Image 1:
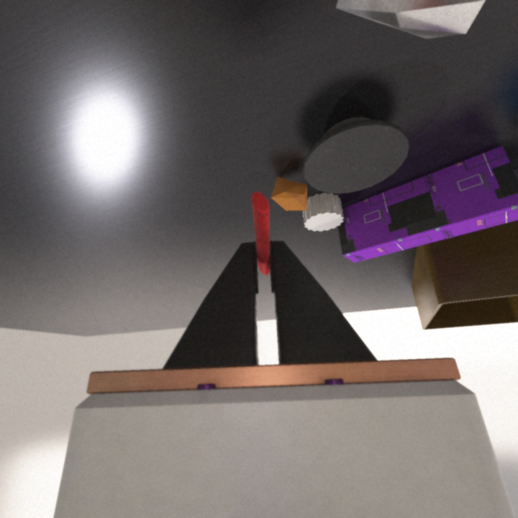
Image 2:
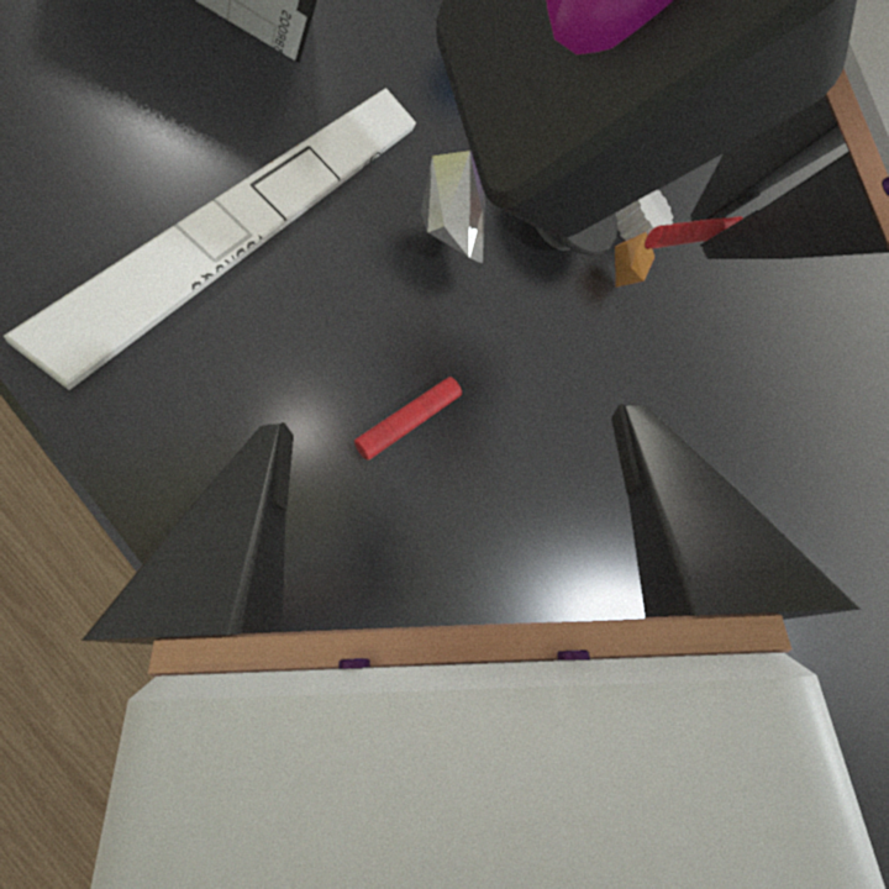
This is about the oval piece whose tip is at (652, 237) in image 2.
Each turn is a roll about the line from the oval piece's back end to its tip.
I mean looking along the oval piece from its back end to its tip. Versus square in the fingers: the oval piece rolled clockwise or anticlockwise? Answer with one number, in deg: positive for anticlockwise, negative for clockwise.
-21
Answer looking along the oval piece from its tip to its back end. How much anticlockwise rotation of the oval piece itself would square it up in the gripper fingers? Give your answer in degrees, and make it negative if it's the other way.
-21
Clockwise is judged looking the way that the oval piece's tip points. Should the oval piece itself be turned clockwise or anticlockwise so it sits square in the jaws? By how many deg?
21° anticlockwise
